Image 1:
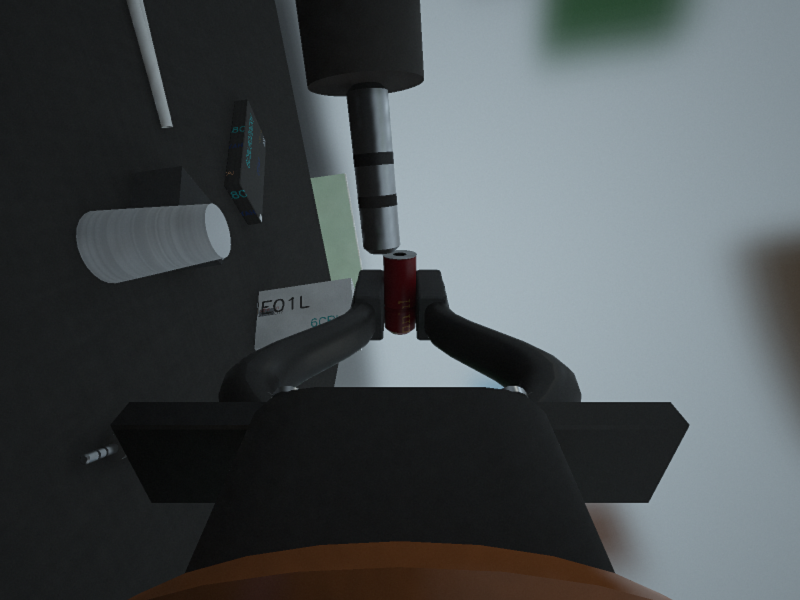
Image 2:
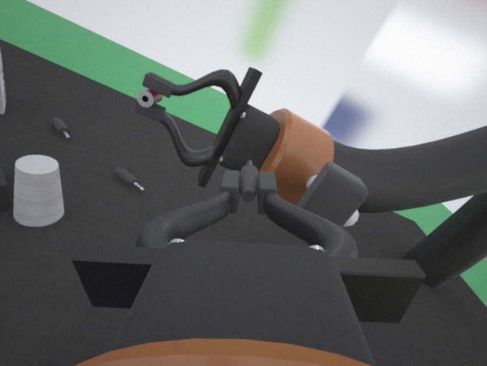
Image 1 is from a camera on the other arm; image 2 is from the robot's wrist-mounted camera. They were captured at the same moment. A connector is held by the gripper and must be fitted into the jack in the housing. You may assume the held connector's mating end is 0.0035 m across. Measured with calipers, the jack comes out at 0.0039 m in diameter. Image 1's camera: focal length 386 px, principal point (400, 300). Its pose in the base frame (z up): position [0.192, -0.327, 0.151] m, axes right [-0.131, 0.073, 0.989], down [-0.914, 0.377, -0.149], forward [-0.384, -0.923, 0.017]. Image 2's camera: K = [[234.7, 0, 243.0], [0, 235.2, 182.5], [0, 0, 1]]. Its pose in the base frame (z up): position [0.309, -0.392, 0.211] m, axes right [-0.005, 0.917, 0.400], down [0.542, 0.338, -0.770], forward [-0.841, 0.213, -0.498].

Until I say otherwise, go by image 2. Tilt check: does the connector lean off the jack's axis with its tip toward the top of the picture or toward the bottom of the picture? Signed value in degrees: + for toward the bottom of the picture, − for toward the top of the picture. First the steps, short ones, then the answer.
Tip at (249, 162)
30 mm back along its center line: (248, 186)
If it were straight, that would be at (254, 184)
The difference has a component of 2.2 px toward the bottom of the picture
At about 1.82 px/mm, that's 2.2 / 1.82 = 1.2 mm
Its rear end leans asin(1.2 / 30) = 2° that way, so its tip points toward the top of the picture
Answer: -2

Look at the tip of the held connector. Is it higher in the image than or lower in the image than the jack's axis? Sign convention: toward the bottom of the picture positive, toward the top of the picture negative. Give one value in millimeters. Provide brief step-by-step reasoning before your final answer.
Tip at (249, 162), jack at (145, 98)
Gap along the axis ≈ 20.1 mm
Pushed straight in, it lands at (247, 151)
Its miss has a component of 53.8 px toward the bottom of the picture
Scale that way ≈ 1.57 px/mm
Offset = 53.8 / 1.57 = 34.3 mm
Answer: 34.3

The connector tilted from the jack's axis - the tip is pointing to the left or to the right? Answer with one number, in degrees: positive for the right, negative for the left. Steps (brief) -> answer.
Tip at (249, 162)
30 mm back along its center line: (248, 186)
If it were straight, that would be at (254, 184)
The difference has a component of 5.3 px to the left
At about 2.03 px/mm, that's 5.3 / 2.03 = 2.6 mm
Its rear end leans asin(2.6 / 30) = 5° that way, so its tip points to the right
Answer: 5

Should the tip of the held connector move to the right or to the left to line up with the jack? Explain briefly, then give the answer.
Tip at (249, 162), jack at (145, 98)
Gap along the axis ≈ 20.1 mm
Pushed straight in, it lands at (247, 151)
Its miss has a component of 97.7 px to the right
Scale that way ≈ 1.56 px/mm
Offset = 97.7 / 1.56 = 62.6 mm
Answer: left
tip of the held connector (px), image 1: (382, 251)
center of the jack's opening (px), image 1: (399, 254)
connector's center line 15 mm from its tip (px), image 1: (365, 71)
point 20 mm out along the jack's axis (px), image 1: (399, 181)
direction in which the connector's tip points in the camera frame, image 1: [0.08, 0.94, 0.32]
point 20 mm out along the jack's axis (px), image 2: (132, 103)
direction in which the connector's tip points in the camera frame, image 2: [0.04, -0.47, 0.88]
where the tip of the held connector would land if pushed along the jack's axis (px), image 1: (386, 422)
